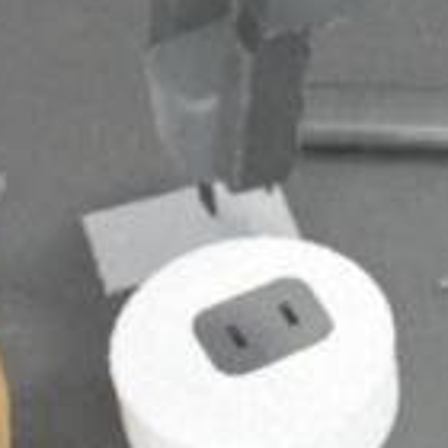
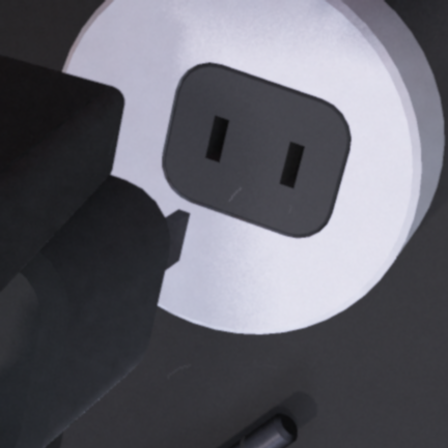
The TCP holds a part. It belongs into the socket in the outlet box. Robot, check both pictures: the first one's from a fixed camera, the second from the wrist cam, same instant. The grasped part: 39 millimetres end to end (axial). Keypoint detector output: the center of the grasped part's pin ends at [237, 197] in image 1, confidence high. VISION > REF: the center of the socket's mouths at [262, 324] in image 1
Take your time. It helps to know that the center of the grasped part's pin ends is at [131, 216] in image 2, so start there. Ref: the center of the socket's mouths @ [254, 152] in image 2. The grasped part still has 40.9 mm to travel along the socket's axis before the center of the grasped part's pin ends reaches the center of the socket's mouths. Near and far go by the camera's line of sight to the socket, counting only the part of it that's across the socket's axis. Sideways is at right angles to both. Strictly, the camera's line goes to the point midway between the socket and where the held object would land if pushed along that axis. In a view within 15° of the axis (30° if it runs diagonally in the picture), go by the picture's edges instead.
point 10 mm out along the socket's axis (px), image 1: [257, 295]
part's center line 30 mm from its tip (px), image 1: [219, 92]
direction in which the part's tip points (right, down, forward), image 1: [-0.02, 0.68, 0.74]
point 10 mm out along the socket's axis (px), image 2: [231, 166]
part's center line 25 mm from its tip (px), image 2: [13, 284]
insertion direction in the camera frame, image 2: [0.18, -0.30, 0.94]
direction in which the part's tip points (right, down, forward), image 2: [0.18, -0.29, 0.94]
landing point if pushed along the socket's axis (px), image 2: [251, 145]
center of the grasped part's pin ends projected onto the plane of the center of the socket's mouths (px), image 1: [257, 323]
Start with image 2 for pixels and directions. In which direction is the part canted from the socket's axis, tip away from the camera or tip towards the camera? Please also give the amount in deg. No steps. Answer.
away, 1°
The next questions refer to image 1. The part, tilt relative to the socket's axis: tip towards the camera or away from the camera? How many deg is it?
towards, 1°
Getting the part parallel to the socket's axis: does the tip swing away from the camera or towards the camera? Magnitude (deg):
away, 1°
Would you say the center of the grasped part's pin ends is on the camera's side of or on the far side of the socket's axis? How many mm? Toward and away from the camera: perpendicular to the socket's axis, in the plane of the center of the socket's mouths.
far side, 0.6 mm
